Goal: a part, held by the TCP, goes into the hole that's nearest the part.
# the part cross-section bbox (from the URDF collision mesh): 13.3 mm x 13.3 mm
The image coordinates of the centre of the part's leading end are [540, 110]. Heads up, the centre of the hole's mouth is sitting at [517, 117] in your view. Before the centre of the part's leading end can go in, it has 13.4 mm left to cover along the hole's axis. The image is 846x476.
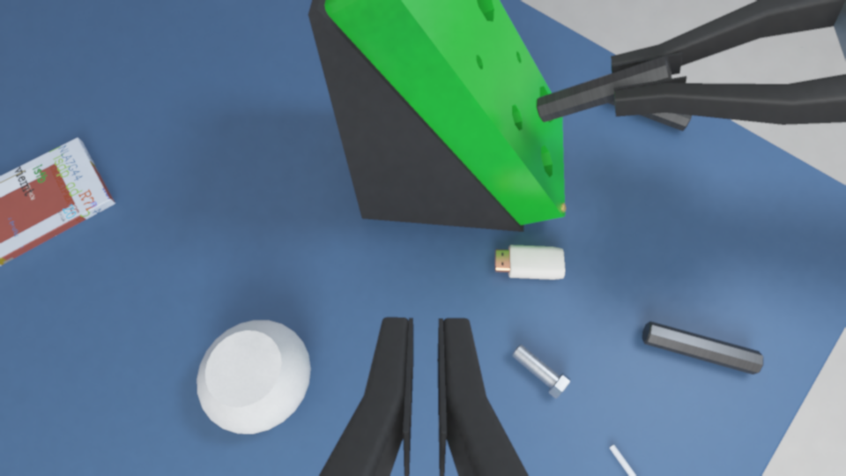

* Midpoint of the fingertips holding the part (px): [613, 86]
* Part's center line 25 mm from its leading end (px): [586, 95]
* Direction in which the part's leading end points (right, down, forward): [-0.83, 0.17, 0.53]
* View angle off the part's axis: 73.8°
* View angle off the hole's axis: 71.6°
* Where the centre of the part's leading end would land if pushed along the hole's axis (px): [517, 117]
